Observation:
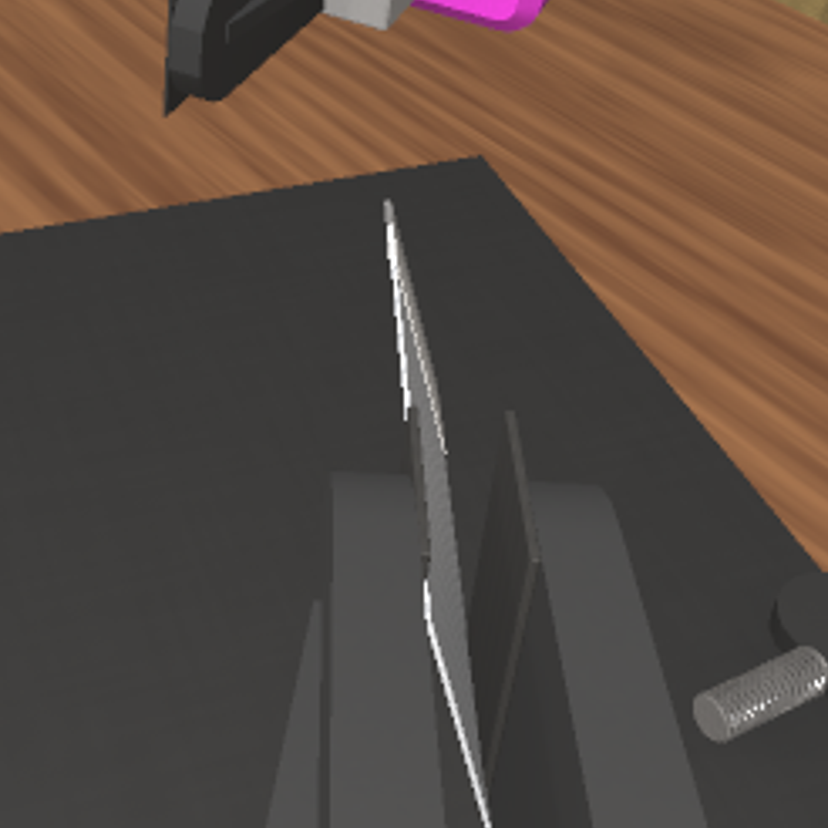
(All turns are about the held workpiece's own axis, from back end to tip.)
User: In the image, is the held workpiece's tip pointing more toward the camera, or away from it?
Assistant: away
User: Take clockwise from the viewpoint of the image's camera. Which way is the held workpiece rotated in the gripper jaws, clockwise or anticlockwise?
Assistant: anticlockwise
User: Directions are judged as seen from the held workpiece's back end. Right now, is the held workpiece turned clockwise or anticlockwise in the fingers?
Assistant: anticlockwise
